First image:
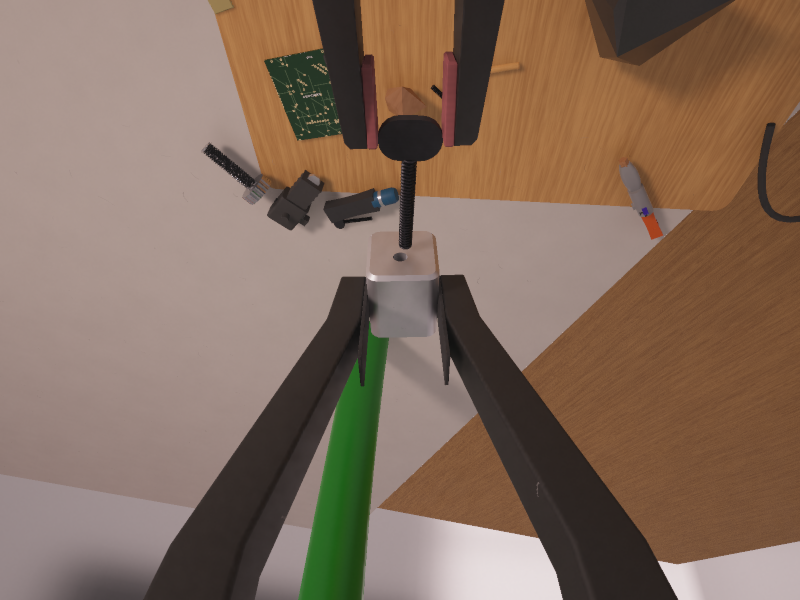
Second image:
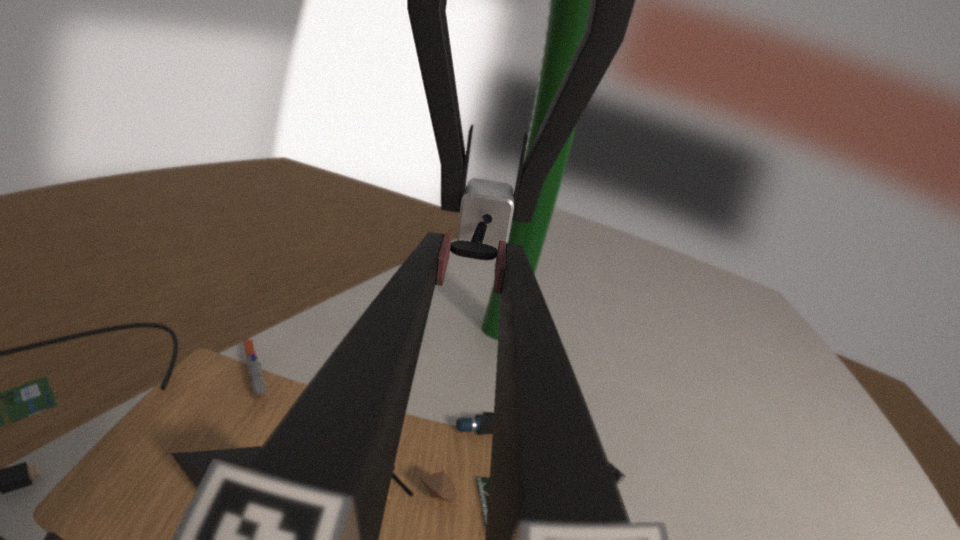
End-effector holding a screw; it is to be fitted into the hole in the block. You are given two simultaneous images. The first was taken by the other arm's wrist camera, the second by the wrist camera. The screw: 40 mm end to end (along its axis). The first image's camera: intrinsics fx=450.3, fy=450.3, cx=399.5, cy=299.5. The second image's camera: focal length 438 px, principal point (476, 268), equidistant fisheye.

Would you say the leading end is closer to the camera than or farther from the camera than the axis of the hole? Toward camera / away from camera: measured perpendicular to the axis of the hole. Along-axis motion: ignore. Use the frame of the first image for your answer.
farther

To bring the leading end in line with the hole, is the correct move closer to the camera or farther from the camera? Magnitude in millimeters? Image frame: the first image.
closer, 2.4 mm

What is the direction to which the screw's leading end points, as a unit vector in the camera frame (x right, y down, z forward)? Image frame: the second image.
[0.09, -0.32, 0.94]

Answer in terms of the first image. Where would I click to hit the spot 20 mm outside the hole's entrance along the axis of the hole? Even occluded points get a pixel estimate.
(399, 196)

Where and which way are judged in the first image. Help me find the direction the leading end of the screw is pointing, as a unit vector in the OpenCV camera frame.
[-0.02, 0.63, 0.78]

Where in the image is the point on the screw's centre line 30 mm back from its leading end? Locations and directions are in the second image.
(475, 246)

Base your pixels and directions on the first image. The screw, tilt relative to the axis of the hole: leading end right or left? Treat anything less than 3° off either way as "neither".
neither

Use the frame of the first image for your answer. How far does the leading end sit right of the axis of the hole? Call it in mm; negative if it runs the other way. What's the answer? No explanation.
1.5

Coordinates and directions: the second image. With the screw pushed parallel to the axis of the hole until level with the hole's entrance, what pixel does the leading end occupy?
(482, 224)

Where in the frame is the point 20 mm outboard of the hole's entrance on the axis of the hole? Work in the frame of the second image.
(484, 237)

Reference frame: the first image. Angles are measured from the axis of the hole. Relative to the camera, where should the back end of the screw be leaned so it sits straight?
Away from the camera

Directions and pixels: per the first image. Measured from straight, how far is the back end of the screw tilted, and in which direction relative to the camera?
7.4°, toward the camera

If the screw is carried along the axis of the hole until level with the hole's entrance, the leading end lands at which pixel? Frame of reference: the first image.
(405, 251)

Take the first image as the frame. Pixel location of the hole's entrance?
(400, 256)

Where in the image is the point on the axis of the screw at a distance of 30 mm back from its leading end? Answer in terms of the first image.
(409, 155)

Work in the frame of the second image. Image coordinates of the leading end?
(482, 226)

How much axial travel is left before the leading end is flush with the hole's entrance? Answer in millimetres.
2.4 mm

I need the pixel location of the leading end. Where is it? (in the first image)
(405, 245)

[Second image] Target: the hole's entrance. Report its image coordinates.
(487, 219)
